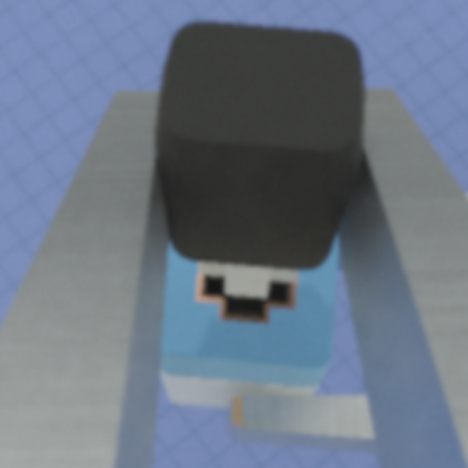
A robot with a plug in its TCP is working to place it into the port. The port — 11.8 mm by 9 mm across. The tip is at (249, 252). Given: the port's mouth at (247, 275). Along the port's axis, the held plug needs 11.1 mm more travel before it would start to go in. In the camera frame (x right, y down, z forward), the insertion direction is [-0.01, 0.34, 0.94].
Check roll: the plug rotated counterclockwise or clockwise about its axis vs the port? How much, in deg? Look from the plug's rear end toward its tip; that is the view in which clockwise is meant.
0 degrees
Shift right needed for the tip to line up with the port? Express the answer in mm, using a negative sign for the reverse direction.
0
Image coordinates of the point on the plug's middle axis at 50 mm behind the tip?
(263, 84)
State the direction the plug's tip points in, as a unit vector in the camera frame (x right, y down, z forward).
[-0.01, 0.34, 0.94]
